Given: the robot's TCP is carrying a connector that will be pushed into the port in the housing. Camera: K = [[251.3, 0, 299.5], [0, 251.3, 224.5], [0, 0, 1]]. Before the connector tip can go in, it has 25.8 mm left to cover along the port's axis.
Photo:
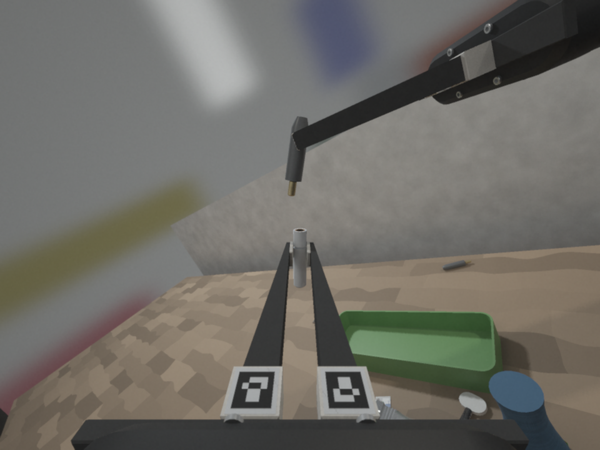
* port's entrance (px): (300, 230)
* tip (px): (291, 195)
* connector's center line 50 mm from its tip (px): (301, 122)
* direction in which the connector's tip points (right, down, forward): [-0.14, 0.96, 0.26]
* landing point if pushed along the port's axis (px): (291, 230)
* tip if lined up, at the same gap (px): (300, 195)
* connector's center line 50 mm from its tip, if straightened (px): (290, 121)
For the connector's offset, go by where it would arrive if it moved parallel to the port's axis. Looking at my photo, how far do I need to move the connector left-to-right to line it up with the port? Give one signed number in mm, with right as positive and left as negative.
+6 mm
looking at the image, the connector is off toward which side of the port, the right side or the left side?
the left side
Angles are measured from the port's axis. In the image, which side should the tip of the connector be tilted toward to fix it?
Right
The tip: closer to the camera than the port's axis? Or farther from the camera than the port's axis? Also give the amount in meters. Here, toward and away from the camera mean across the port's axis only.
Can't tell exactly from this view: somewhere between 0.009 m closer and 0.003 m farther. A closer look or another angle would help.
